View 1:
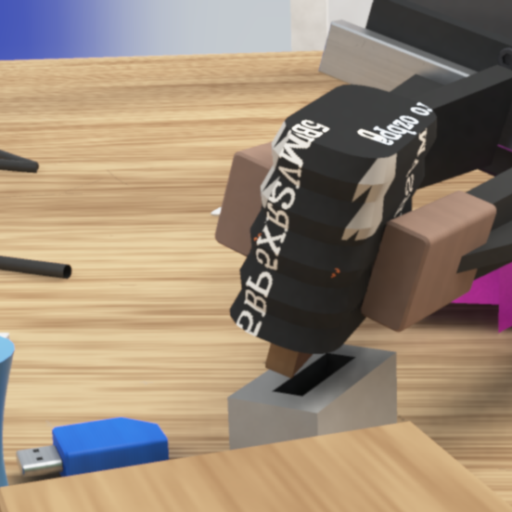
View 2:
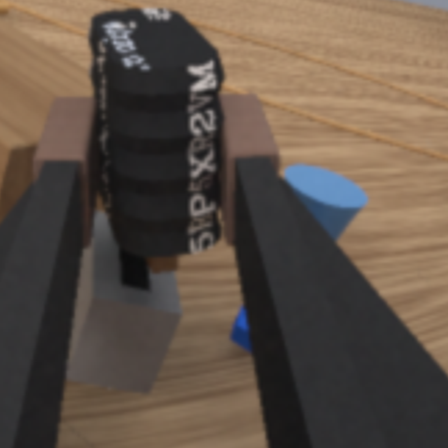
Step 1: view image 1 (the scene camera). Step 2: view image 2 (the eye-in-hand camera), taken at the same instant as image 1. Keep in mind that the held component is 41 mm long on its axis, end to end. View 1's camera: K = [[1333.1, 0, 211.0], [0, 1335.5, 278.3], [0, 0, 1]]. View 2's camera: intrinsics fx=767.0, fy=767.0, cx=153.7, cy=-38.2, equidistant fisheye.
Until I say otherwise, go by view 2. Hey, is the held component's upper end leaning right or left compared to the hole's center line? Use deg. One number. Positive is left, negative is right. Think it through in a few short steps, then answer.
Leading end at (153, 246)
30 mm back along its center line: (150, 97)
If it were straight, that would be at (203, 102)
The difference has a component of 51.6 px left
At about 5.81 px/mm, that's 51.6 / 5.81 = 8.9 mm
Its upper end leans asin(8.9 / 30) = 17° that way, so its leading end points right
Final answer: +17

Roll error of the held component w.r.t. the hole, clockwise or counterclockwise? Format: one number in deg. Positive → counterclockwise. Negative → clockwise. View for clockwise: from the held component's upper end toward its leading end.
+8

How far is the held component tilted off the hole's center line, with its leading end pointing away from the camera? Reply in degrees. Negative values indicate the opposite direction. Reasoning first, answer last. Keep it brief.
If it were straight, the held component would be seen about 61° from end-on
It's seen about 58° from end-on
Its upper end leans 61 - 58 = 3° toward the camera, so its leading end points away from the camera
Final answer: +3

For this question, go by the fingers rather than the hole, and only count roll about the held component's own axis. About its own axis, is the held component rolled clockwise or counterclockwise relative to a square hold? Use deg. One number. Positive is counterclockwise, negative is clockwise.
+12

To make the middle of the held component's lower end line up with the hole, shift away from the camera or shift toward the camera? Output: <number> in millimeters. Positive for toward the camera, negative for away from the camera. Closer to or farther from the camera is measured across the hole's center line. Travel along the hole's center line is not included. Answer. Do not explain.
+0.9

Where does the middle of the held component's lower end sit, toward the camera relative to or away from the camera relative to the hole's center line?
away
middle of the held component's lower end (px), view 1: (298, 352)
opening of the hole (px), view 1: (315, 373)
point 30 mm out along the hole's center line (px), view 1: (311, 195)
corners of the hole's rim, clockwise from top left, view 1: (271, 391), (326, 352), (356, 357), (302, 396)
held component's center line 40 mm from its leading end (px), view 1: (361, 126)
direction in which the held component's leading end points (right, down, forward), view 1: [-0.22, 0.88, 0.42]
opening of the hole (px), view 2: (133, 258)
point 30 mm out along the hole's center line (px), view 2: (181, 116)
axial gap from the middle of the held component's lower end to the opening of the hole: 3.4 mm
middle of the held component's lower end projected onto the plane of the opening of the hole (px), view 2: (148, 261)
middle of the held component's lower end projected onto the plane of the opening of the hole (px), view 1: (298, 371)
